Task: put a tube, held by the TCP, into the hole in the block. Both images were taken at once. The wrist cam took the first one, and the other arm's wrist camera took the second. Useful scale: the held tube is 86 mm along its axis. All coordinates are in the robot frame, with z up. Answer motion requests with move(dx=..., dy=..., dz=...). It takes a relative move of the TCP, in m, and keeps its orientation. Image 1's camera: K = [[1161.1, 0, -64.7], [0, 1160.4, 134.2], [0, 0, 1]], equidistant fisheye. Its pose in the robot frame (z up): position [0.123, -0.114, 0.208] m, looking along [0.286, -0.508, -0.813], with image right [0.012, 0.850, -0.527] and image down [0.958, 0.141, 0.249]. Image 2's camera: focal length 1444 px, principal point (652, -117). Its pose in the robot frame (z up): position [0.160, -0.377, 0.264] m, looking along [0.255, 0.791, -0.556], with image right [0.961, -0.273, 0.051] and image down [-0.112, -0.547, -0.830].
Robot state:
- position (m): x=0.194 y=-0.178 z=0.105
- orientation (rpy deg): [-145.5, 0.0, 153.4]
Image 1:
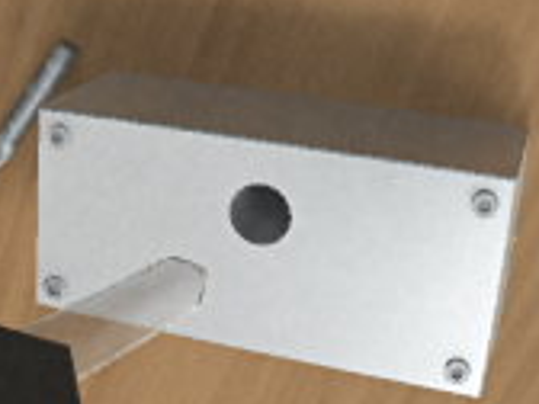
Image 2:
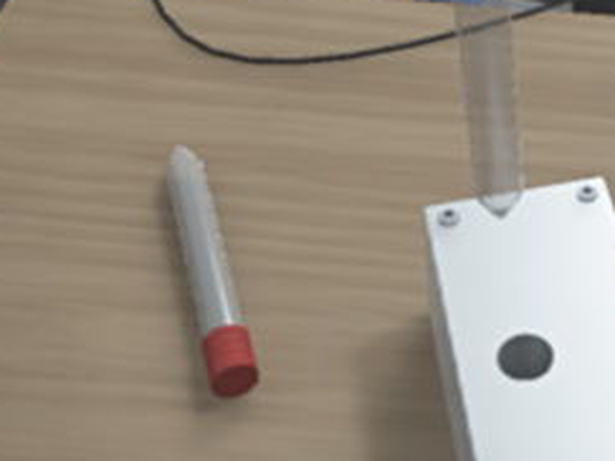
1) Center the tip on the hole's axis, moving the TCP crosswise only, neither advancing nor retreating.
move(dx=0.005, dy=-0.003, dz=0.000)
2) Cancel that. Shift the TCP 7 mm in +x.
move(dx=0.007, dy=0.000, dz=0.000)
